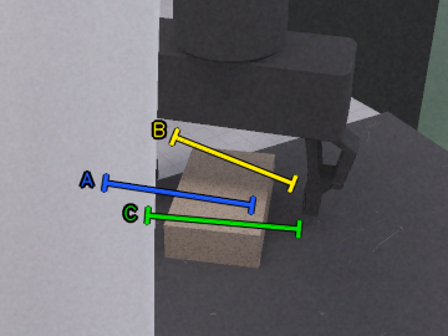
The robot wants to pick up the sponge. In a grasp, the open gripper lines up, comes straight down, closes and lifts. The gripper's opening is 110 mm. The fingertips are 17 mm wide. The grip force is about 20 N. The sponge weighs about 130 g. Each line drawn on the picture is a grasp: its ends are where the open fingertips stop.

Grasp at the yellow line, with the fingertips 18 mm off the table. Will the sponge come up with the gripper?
No.
